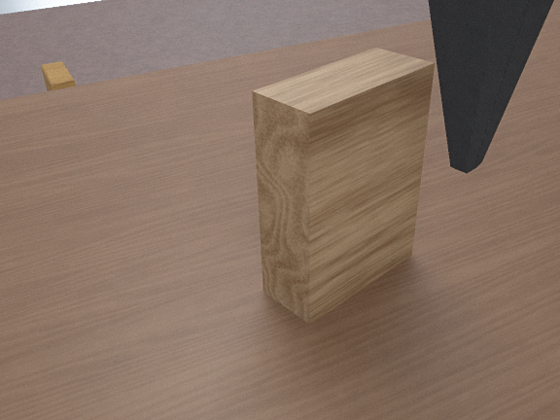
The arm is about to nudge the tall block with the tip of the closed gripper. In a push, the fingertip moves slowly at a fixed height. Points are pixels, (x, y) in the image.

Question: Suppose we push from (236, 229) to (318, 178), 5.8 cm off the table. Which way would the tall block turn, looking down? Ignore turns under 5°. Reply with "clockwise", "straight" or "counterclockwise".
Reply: straight
